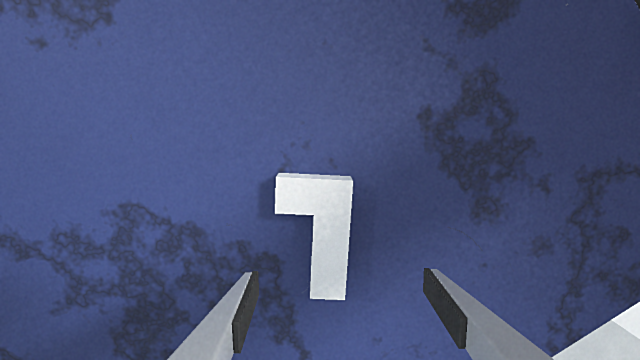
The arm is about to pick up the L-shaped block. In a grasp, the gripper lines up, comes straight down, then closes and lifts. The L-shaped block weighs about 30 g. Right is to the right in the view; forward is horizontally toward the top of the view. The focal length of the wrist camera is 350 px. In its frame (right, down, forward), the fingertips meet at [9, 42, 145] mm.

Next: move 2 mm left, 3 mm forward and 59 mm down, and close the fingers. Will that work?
No.

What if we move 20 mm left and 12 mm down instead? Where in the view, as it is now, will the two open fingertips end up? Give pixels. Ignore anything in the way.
[219, 270] and [371, 267]

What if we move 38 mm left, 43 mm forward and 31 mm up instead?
[112, 196] and [336, 193]
